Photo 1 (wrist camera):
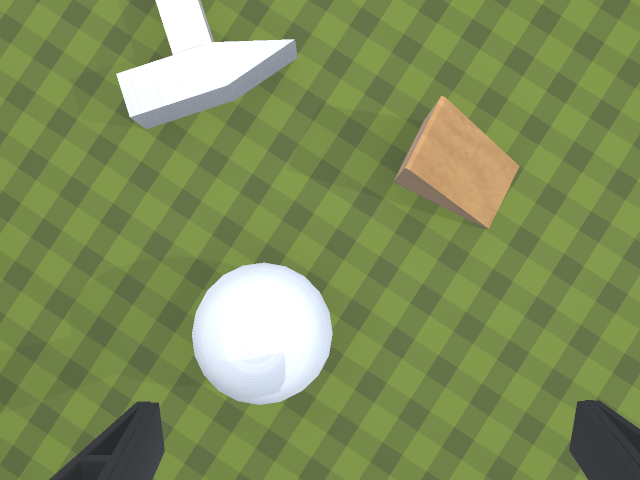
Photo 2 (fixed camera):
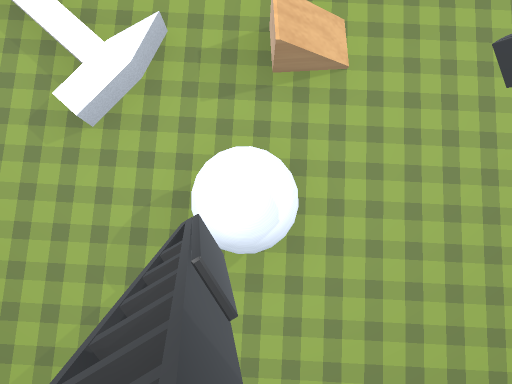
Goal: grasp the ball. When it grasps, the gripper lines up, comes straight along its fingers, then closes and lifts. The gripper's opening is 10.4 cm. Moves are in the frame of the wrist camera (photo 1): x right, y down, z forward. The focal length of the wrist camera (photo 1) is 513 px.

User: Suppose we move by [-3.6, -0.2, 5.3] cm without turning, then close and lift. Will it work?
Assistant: No

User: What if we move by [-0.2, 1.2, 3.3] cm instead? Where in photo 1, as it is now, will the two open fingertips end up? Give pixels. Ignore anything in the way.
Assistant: [188, 426] and [515, 426]
